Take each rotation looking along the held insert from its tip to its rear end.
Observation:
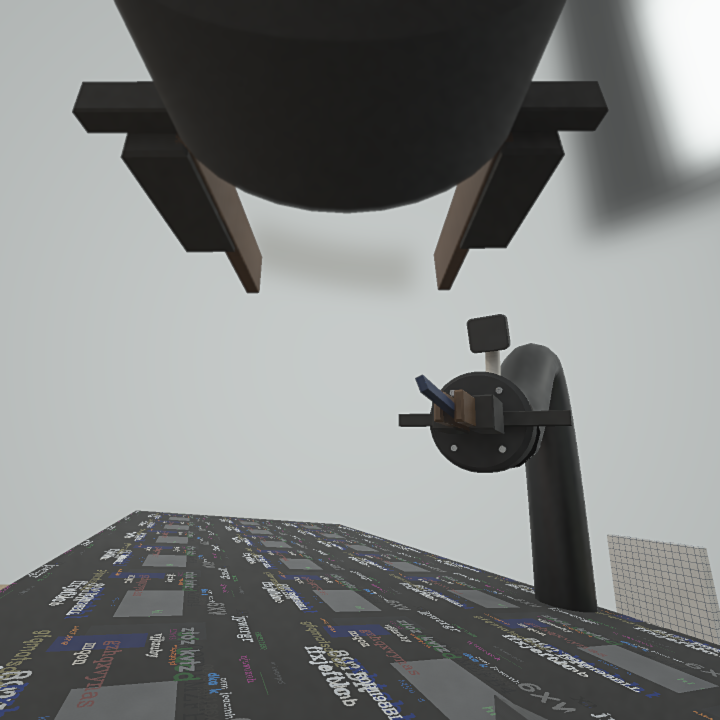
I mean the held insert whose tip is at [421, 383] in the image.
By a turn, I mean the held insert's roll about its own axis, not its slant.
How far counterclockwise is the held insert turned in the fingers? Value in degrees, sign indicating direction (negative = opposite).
23

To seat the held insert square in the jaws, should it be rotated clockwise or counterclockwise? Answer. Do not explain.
clockwise
